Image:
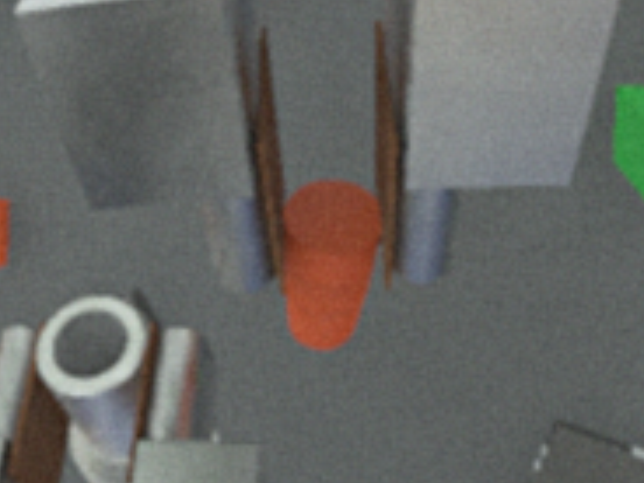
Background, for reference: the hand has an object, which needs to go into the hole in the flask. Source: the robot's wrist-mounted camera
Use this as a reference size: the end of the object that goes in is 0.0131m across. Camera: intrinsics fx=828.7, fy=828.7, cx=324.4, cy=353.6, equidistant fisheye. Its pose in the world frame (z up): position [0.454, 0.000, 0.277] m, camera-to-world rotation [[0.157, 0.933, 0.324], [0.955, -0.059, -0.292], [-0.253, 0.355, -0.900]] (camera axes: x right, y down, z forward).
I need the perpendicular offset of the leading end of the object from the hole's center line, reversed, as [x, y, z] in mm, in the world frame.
[-3.2, -37.5, 10.9]

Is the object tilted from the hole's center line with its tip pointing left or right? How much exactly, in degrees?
Left, 7°

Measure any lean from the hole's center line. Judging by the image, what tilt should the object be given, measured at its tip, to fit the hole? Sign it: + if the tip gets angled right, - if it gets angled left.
7°

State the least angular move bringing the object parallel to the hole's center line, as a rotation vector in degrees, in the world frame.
[4, 3, 4]

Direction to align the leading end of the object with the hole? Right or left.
Left

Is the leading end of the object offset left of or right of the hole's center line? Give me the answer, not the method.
Right

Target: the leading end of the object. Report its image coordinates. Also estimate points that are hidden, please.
(321, 321)

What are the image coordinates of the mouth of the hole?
(89, 343)

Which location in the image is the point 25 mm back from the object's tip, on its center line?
(333, 221)

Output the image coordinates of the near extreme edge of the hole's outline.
(97, 377)

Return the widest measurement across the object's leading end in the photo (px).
66 px

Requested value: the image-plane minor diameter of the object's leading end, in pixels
54 px

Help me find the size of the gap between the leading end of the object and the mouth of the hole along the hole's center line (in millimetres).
1 mm

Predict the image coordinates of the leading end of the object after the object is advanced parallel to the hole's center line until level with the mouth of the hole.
(322, 324)

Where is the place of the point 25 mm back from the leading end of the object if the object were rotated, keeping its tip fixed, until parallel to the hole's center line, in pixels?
(313, 225)

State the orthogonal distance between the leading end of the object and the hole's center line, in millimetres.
39 mm
